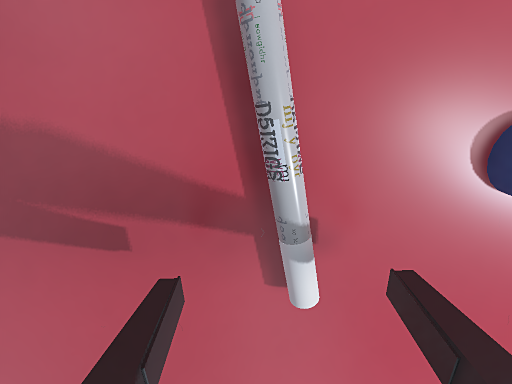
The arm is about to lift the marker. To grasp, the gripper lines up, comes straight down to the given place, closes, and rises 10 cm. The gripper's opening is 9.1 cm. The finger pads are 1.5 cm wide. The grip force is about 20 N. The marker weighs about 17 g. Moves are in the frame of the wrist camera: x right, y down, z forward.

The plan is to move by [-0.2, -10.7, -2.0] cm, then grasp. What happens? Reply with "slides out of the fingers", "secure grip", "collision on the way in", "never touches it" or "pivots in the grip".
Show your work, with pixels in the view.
Open fingertips: [162, 18] and [411, 7]
Their height above the table: 0.7 cm
Way in: clear.
The fingers overlap it by 0.9 cm from their tips.
Width at the pads: 1.5 cm
Once gripped, the pads press on it head-on.
Weight: about 17 g
Center of mass: [285, 179], 6.6 cm horizontally from the middle of where it's gripped
The pads can hold that.
Answer: secure grip
